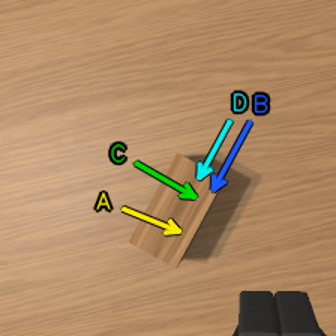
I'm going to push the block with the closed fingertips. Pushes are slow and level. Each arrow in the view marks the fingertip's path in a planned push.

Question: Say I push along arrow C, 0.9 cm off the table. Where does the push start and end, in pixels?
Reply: From (136, 163) to (194, 196)

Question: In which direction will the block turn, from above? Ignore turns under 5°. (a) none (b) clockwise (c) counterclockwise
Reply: b
